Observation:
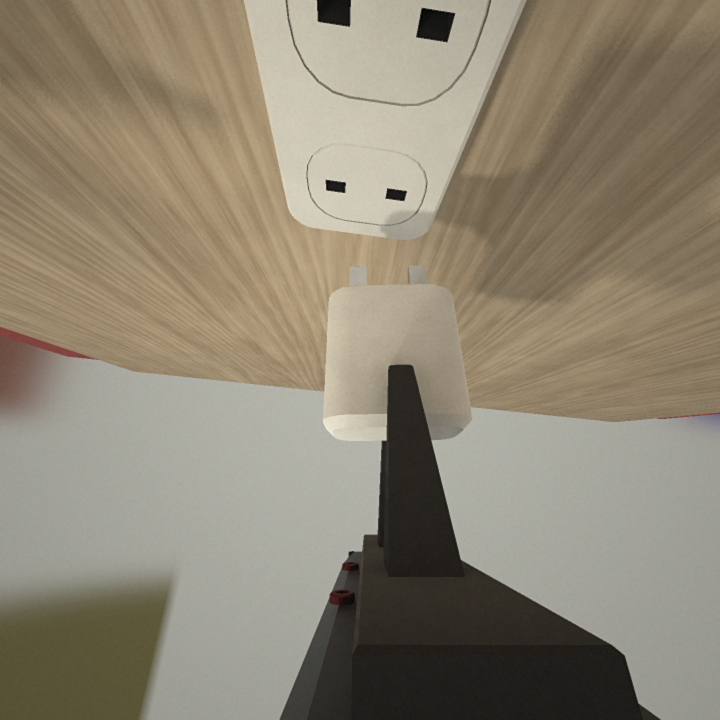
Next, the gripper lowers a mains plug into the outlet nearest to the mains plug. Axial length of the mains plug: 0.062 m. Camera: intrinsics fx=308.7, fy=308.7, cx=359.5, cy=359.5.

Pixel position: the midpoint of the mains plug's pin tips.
(387, 268)
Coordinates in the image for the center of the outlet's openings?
(365, 190)
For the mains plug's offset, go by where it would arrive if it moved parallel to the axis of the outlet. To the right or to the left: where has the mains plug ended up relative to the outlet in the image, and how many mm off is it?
To the right, 10.8 mm
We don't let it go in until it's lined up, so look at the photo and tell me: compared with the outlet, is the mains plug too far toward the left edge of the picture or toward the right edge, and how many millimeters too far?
Toward the right edge, 10.8 mm
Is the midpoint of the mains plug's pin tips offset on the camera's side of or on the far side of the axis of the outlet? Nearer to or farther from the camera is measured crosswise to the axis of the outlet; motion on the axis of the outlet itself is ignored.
far side
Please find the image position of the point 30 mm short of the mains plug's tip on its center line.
(390, 337)
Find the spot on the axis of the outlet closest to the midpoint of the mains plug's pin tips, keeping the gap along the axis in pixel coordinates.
(359, 245)
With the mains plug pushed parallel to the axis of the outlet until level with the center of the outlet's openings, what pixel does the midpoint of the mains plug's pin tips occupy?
(391, 217)
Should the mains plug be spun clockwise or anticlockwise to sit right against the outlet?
clockwise
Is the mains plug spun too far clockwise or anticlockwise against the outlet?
anticlockwise
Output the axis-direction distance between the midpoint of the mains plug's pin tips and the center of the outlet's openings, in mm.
23.3 mm
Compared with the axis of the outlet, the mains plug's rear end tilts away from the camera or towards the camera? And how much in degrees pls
towards, 10 degrees
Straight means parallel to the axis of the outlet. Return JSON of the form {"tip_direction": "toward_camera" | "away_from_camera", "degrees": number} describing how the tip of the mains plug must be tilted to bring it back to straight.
{"tip_direction": "toward_camera", "degrees": 10}
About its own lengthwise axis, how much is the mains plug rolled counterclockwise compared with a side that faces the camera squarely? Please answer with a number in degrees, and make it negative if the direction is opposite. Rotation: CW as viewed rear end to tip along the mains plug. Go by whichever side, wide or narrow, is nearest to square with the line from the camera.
-6
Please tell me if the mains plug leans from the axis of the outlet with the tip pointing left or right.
left
